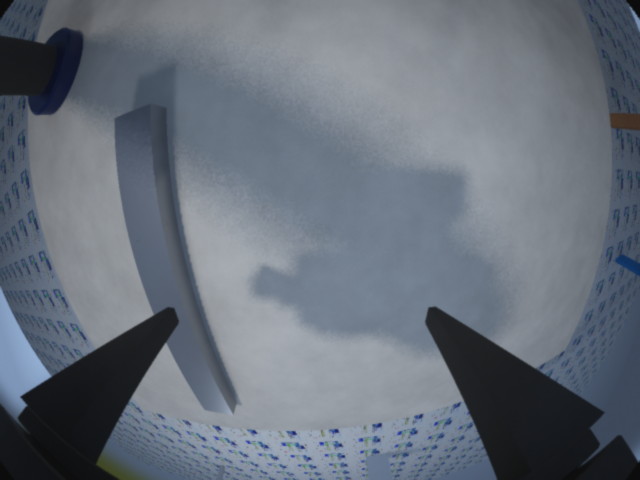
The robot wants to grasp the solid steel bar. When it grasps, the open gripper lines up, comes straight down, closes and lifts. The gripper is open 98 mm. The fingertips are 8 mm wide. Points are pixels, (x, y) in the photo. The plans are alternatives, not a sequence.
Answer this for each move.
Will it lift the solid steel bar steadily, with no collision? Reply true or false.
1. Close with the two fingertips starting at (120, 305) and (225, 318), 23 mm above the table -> false
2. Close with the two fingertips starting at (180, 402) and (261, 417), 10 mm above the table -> false
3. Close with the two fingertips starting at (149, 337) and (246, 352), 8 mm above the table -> false
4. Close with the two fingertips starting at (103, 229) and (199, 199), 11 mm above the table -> false
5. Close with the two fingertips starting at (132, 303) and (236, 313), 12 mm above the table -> true
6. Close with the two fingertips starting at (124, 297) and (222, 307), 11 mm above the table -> true
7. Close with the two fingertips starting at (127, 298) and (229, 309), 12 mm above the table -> true
